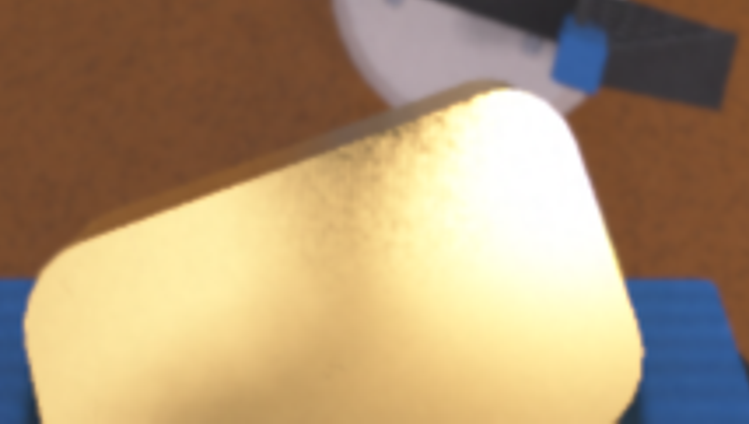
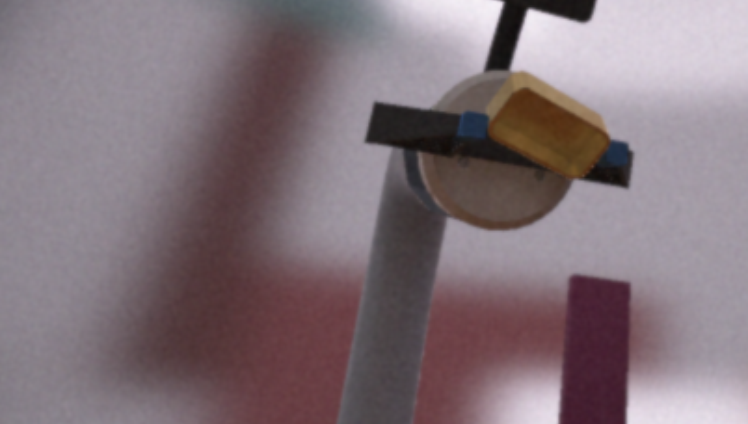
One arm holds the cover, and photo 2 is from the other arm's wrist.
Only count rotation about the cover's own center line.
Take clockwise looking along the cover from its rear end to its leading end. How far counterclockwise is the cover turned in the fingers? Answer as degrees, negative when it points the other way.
19

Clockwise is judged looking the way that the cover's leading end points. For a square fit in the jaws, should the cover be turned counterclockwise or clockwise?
clockwise

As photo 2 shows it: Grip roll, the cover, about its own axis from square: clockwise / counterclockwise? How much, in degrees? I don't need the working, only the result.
19° clockwise

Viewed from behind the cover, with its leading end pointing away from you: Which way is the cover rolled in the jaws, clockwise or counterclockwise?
counterclockwise
